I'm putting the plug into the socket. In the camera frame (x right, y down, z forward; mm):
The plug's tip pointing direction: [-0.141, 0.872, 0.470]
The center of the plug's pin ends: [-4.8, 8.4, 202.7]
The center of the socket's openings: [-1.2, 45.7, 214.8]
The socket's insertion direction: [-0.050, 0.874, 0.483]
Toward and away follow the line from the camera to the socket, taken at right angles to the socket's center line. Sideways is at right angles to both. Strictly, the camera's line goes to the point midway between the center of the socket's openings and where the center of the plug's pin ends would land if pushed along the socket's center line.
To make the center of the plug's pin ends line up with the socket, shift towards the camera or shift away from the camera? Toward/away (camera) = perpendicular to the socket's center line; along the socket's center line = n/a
towards
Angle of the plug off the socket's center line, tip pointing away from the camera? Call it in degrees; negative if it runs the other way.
-1
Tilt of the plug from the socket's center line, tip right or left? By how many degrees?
left, 5 degrees
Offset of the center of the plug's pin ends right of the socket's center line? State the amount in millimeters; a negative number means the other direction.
-5.7
